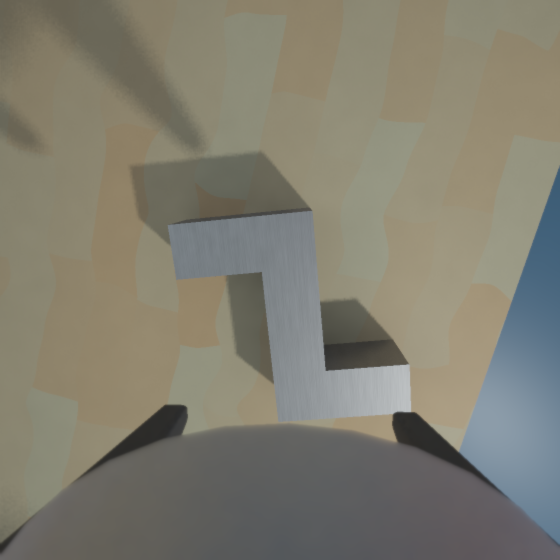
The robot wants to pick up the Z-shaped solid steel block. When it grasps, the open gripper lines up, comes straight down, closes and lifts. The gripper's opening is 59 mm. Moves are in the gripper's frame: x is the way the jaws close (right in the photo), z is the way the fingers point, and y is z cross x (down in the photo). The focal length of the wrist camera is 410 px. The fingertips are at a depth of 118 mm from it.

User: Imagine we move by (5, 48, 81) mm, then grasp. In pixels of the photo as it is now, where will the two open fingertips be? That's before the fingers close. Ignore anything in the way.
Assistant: (240, 413) and (357, 417)

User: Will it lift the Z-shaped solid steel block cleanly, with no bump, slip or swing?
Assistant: No.

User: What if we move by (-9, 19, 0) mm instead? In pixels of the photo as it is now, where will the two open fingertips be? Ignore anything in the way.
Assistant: (160, 470) and (356, 477)

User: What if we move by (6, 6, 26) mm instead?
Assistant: (223, 390) and (390, 395)
